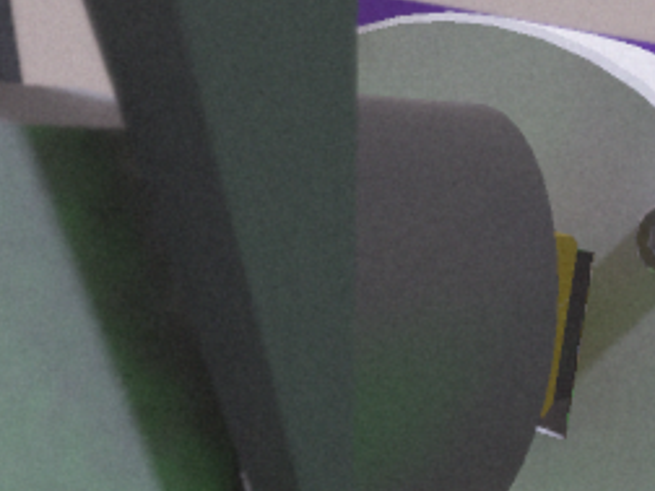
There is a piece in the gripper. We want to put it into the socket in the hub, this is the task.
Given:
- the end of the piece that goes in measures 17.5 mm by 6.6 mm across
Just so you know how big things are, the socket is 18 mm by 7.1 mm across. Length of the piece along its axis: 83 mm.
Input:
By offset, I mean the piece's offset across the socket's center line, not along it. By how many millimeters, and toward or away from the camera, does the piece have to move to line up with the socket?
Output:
0.6 mm away from the camera.

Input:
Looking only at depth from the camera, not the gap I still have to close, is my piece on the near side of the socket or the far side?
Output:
It's on the near side.

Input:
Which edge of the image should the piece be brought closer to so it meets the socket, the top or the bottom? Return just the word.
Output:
bottom

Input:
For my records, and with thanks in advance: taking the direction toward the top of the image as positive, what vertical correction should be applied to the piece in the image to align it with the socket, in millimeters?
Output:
-2.1 mm

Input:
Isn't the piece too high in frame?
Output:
Yes

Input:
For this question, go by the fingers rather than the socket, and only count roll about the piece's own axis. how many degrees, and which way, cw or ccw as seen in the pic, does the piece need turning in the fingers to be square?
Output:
3° ccw

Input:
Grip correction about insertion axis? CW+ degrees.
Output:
-3°
